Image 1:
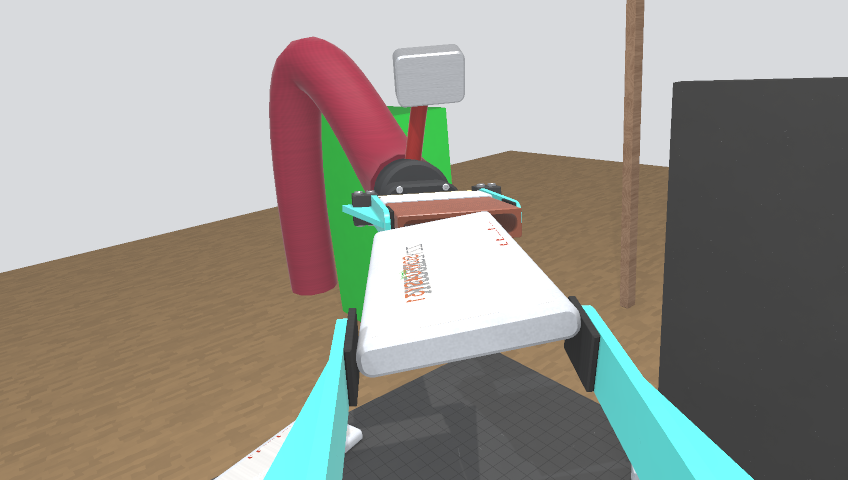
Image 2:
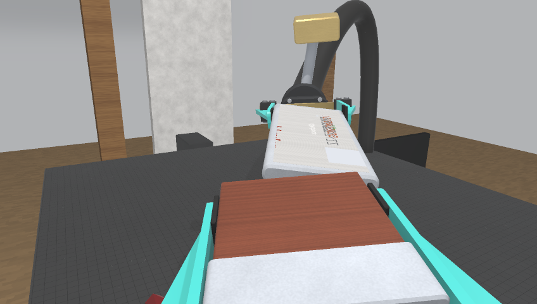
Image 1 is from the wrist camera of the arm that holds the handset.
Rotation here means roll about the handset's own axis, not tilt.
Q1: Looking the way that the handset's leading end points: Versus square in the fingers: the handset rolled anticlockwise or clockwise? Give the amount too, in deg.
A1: anticlockwise, 9 deg
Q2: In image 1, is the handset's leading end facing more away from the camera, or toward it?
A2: away
